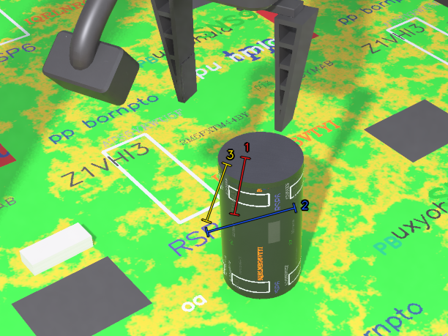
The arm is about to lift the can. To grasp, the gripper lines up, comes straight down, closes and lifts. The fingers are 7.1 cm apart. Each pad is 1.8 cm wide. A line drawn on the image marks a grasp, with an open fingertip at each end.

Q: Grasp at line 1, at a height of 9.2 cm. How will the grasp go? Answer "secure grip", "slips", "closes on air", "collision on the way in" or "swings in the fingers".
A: secure grip
